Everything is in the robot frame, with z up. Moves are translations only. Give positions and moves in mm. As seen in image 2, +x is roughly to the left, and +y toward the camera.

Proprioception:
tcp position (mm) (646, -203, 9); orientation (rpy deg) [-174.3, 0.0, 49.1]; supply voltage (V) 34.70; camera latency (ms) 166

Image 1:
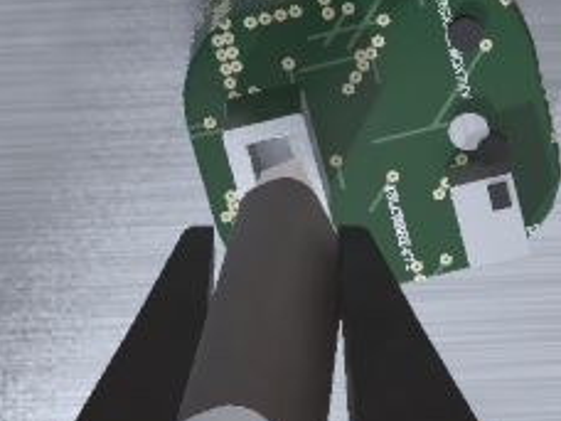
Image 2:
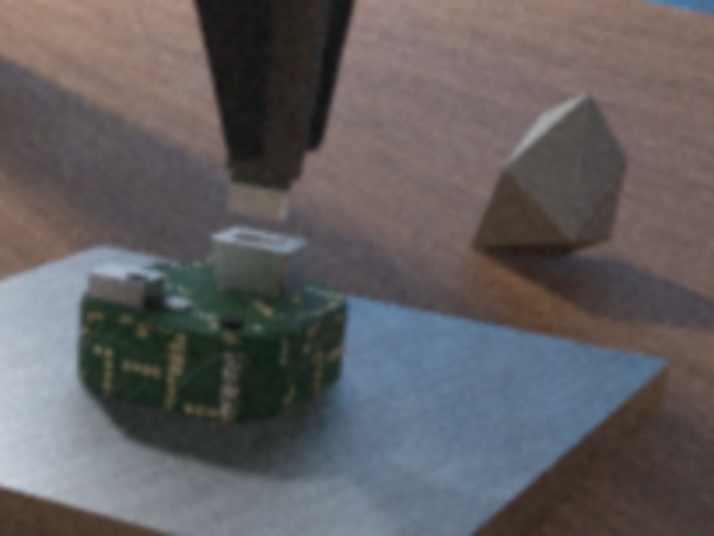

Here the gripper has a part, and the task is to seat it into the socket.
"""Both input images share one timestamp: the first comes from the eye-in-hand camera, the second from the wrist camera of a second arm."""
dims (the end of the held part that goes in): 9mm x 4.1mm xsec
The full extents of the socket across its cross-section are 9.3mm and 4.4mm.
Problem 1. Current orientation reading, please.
[-174.3, 0.0, 49.1]
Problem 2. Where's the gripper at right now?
(646, -203, 9)
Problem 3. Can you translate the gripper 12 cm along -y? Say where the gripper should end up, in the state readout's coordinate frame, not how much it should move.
(646, -323, 9)
